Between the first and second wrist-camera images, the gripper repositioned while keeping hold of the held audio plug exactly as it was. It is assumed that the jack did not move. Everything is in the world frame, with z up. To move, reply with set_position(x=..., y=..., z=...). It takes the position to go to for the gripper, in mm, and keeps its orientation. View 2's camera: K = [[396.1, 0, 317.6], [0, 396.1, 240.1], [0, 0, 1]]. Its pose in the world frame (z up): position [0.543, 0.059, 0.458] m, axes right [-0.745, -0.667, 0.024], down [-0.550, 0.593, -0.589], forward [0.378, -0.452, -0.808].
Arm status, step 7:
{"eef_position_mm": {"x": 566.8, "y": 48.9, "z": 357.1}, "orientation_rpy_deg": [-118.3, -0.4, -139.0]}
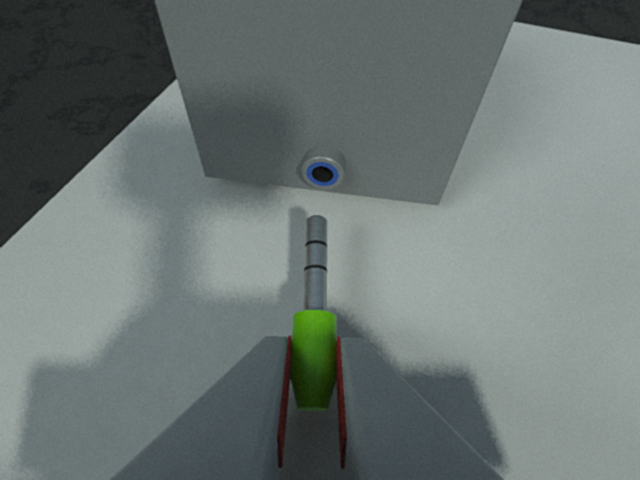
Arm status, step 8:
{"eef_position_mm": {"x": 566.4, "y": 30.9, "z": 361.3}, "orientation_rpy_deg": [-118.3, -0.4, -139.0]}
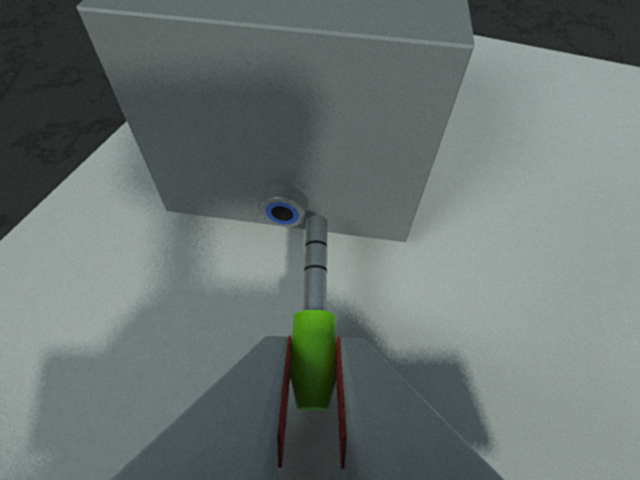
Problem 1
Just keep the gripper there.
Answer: set_position(x=566.4, y=30.9, z=361.3)
